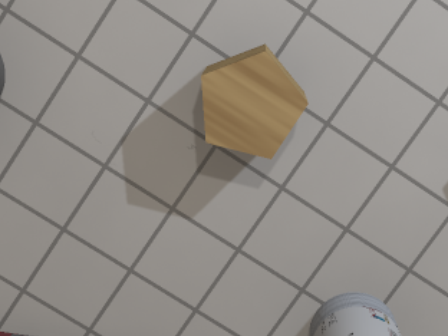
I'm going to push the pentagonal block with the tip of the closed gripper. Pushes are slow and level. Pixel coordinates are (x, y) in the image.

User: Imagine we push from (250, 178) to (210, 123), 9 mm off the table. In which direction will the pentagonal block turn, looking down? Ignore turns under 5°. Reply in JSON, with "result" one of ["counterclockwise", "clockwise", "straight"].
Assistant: {"result": "clockwise"}
